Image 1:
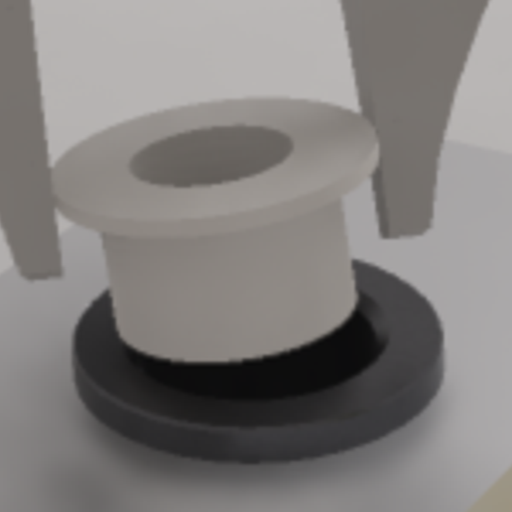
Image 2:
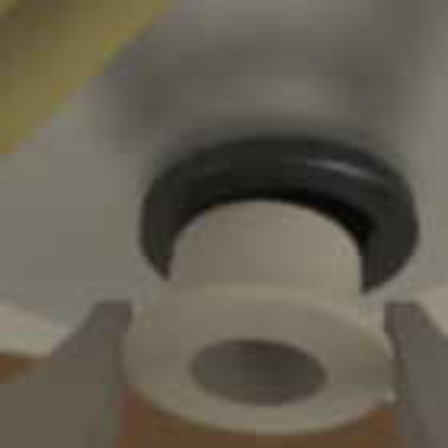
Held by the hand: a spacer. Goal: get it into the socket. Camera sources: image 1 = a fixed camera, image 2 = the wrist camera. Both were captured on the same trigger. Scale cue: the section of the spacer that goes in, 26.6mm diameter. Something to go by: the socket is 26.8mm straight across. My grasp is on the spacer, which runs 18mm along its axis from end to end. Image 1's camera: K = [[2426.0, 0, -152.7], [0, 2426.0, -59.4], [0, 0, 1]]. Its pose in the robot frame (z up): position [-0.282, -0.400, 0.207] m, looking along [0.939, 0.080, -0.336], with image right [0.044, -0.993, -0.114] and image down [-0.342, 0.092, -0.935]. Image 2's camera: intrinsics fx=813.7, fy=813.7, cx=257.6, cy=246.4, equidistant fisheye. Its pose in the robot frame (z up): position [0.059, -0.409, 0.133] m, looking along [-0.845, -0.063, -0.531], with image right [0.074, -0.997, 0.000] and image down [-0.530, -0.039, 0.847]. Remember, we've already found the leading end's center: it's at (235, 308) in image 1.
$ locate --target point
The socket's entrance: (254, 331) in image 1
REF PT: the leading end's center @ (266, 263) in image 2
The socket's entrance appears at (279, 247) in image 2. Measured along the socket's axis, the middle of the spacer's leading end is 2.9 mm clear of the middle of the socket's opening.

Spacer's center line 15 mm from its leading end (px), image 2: (259, 353)
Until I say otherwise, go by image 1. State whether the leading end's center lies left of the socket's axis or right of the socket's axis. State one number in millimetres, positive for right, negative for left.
-1.9
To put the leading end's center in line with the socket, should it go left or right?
Right
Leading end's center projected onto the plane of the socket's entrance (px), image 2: (266, 246)
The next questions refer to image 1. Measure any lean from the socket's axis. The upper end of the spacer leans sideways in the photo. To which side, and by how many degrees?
Left, 5°
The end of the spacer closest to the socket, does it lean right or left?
It leans right.
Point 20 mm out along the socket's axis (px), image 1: (243, 168)
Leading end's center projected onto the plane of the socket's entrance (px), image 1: (237, 331)
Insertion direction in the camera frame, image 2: [0.00, -0.85, 0.53]
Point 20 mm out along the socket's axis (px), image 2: (281, 374)
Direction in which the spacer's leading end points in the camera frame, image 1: [0.19, 0.95, 0.24]
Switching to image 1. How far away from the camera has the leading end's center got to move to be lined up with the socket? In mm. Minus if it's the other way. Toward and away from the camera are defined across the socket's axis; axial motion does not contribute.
-0.1
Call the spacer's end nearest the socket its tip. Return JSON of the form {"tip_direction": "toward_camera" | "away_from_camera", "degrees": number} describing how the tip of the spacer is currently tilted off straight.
{"tip_direction": "toward_camera", "degrees": 5}
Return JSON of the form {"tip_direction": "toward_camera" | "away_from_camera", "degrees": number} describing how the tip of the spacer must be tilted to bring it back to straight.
{"tip_direction": "away_from_camera", "degrees": 5}
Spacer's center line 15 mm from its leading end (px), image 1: (215, 183)
